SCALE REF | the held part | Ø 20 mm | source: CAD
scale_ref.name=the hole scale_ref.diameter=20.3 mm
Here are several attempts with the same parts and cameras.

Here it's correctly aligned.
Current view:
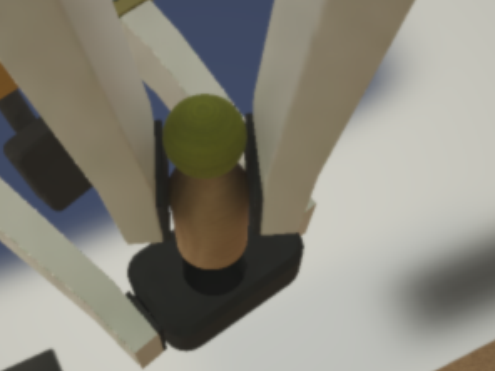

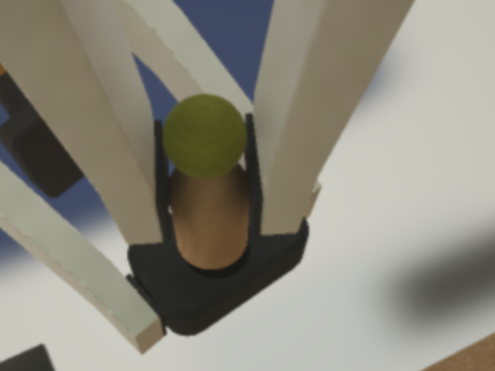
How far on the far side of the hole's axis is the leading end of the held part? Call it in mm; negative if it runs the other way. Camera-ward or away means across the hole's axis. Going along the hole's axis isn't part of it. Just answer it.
-2.3

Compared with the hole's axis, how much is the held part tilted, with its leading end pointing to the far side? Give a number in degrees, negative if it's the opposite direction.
0

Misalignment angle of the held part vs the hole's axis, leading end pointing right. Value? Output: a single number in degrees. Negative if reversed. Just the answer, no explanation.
1

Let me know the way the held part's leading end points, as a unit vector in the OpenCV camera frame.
[0.05, 0.47, 0.88]

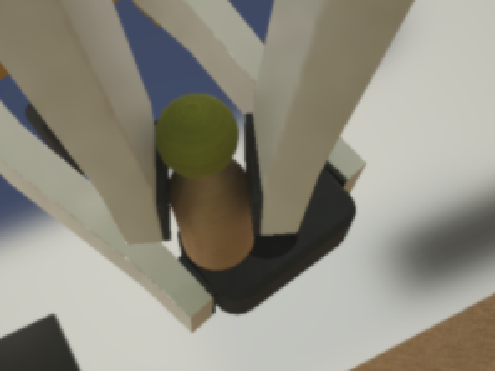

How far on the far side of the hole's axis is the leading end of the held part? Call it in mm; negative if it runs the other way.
-9.6

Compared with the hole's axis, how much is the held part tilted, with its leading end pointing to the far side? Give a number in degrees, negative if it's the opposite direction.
-4

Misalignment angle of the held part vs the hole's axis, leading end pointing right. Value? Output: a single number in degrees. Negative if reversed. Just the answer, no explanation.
5

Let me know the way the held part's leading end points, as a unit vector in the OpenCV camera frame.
[0.12, 0.48, 0.87]

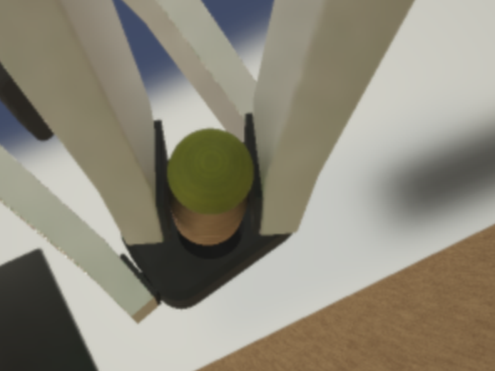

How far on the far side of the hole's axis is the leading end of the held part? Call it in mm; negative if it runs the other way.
1.6

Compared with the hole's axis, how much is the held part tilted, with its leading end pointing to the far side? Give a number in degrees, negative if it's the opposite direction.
10

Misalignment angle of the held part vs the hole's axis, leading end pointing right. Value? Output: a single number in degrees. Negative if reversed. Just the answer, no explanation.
-1

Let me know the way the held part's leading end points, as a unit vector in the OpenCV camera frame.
[-0.01, 0.14, 0.99]

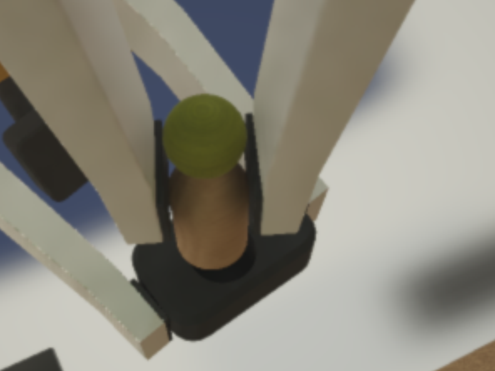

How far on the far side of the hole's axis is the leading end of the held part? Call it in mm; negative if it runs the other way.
-0.2

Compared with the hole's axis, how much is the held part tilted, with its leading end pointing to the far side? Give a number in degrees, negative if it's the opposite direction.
0

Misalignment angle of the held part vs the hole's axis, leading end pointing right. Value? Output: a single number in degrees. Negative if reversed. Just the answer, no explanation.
0

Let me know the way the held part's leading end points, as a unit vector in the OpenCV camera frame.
[0.05, 0.47, 0.88]

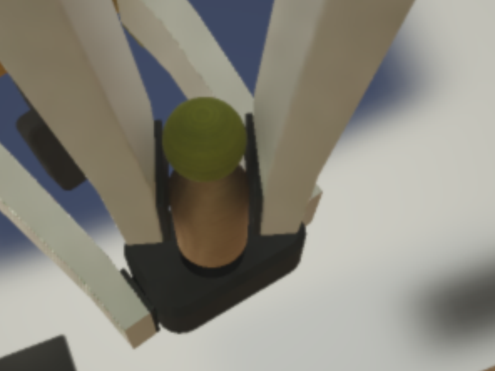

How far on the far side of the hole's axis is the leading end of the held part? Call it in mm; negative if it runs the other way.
-2.1

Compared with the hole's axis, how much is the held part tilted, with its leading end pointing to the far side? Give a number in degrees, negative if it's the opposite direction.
2

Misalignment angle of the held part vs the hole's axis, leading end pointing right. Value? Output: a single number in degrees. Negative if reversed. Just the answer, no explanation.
0

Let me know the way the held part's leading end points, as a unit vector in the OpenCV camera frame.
[0.05, 0.44, 0.90]
